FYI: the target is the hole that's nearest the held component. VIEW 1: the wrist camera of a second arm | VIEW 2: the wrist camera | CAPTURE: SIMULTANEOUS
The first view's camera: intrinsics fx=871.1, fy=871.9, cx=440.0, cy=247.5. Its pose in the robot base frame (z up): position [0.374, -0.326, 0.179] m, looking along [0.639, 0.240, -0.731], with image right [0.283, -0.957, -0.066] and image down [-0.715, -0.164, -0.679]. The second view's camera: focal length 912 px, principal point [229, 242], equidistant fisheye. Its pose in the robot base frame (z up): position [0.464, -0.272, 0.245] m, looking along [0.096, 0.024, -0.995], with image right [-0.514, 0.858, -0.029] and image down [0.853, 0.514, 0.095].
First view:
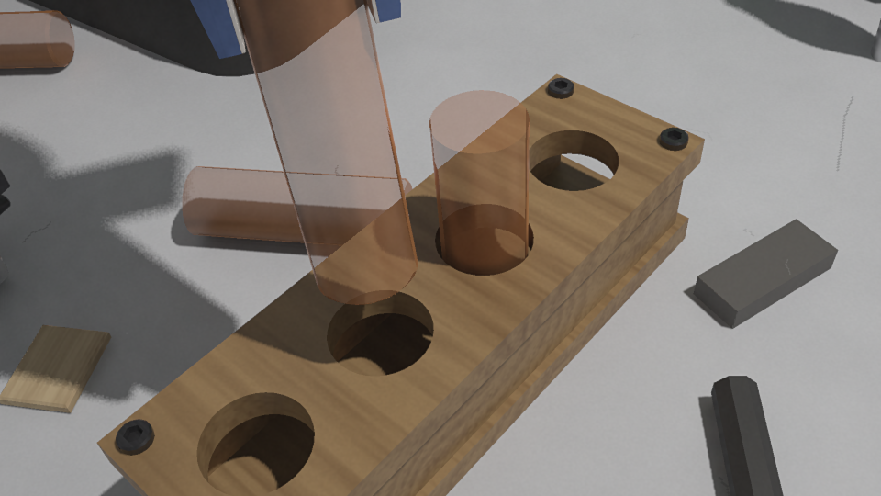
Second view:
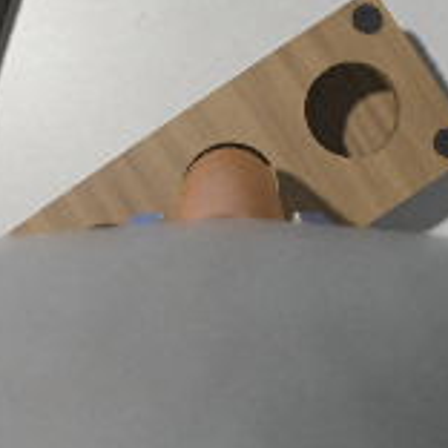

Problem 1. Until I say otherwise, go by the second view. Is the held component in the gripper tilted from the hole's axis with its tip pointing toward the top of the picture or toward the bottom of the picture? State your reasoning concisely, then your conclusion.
Tip at [229, 193]
20 mm back along its center line: [229, 215]
If it were straight, that would be at [226, 198]
The difference has a component of 17.7 px toward the bottom of the picture
At about 5.31 px/mm, that's 17.7 / 5.31 = 3.3 mm
Its rear end leans asin(3.3 / 20) = 9° that way, so its tip points toward the top of the picture
So: Up
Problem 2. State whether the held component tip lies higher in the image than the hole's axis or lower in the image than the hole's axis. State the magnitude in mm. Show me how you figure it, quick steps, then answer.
Tip at [229, 193], hole at [230, 190]
Gap along the axis ≈ 18.4 mm
Pushed straight in, it lands at [231, 190]
Its miss has a component of 0.2 px toward the top of the picture
Scale that way ≈ 4.35 px/mm
Offset = 0.2 / 4.35 = 0.0 mm
So: 0.0 mm
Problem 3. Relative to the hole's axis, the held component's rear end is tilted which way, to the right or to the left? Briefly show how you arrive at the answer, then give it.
Tip at [229, 193]
20 mm back along its center line: [229, 215]
If it were straight, that would be at [226, 198]
The difference has a component of 3.1 px to the right
At about 5.32 px/mm, that's 3.1 / 5.32 = 0.6 mm
Its rear end leans asin(0.6 / 20) = 2° that way, so its tip points to the left
So: Right
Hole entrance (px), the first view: [380, 331]
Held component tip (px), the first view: [367, 273]
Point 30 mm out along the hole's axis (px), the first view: [361, 231]
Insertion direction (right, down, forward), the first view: [0.07, 0.68, 0.73]
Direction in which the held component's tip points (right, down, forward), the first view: [0.13, 0.78, 0.61]
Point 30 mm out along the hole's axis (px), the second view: [226, 196]
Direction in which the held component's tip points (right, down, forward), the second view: [0.00, -0.26, 0.97]
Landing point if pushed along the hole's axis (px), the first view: [379, 331]
